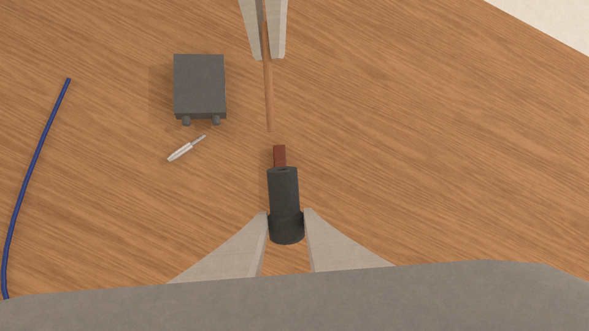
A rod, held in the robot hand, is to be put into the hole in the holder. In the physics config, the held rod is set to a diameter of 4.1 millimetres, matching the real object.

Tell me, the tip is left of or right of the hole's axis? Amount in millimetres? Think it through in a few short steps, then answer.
Tip at [271, 131], hole at [281, 169]
Gap along the axis ≈ 18.4 mm
Pushed straight in, it lands at [274, 169]
Its miss has a component of 7.3 px left
Scale that way ≈ 2.06 px/mm
Offset = 7.3 / 2.06 = 3.5 mm
Answer: Left, 3.5 mm
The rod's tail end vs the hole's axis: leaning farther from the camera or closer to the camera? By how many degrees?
Closer, 2 deg
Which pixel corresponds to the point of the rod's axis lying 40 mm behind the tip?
[266, 43]
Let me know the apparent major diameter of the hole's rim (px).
10 px
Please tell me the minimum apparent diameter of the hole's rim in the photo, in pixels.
2 px
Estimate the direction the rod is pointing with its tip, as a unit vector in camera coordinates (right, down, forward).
[0.04, 0.97, 0.23]
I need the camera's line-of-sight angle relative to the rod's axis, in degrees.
83 deg
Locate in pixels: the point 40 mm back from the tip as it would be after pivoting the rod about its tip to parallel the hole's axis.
[263, 43]
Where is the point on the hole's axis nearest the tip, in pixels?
[278, 131]
